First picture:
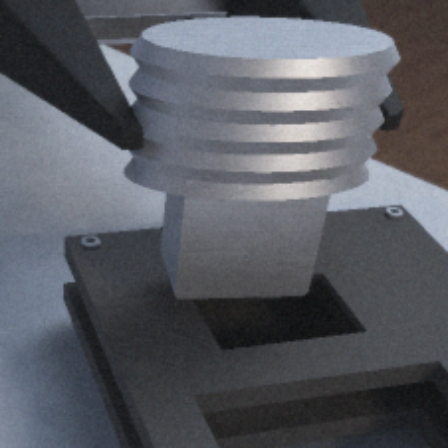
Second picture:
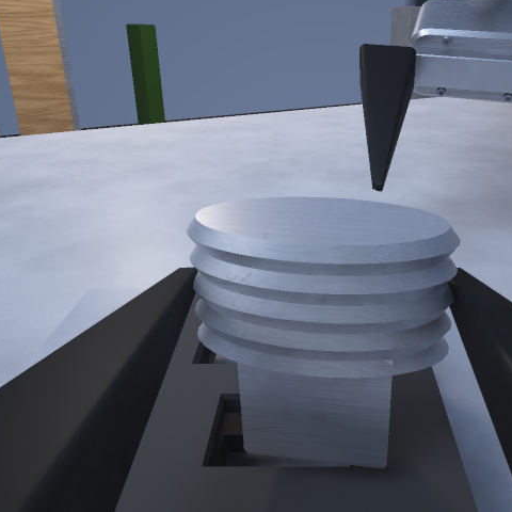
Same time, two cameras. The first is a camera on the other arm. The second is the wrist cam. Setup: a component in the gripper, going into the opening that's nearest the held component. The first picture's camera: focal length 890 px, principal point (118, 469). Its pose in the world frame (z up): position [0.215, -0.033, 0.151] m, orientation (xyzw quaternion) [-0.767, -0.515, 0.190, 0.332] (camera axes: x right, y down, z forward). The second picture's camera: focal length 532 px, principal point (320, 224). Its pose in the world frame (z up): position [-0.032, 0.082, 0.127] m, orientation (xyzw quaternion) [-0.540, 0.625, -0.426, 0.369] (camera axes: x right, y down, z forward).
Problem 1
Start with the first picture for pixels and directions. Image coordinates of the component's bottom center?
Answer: (231, 275)

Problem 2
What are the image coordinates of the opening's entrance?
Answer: (274, 309)

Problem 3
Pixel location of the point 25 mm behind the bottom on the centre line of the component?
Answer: (247, 173)

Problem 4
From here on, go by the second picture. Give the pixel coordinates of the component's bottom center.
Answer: (320, 428)

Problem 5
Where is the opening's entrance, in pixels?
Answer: (284, 426)

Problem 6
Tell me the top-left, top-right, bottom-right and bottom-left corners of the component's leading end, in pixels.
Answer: (268, 395), (385, 406), (382, 468), (248, 453)

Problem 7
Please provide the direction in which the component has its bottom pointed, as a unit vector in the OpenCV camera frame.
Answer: [0.00, 0.92, 0.39]

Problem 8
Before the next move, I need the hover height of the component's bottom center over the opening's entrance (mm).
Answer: 6

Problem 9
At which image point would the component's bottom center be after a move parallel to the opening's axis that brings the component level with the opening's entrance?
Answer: (320, 448)

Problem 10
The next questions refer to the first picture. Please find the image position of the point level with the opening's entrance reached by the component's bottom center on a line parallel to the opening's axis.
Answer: (228, 296)

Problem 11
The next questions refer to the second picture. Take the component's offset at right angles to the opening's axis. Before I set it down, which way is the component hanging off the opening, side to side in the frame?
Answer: Right

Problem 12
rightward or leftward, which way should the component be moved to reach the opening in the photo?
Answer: leftward

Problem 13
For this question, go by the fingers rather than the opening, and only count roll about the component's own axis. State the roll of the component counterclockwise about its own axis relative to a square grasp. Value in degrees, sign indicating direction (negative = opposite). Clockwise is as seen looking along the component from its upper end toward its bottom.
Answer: -8

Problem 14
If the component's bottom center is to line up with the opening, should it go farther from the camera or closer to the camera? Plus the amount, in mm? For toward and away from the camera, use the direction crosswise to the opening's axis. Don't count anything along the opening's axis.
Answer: 7 mm farther

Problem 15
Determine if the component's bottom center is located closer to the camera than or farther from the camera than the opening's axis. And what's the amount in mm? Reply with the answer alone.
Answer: 7 mm closer

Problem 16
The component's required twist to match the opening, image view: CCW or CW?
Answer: CCW

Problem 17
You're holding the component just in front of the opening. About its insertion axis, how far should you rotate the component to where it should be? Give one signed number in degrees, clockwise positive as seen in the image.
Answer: -8°

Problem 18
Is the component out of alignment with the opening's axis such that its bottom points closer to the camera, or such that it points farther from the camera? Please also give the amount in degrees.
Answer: 1° farther

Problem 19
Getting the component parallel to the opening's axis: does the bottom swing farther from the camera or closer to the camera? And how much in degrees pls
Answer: 1° closer

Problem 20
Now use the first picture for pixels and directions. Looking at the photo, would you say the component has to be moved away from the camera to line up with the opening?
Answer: No
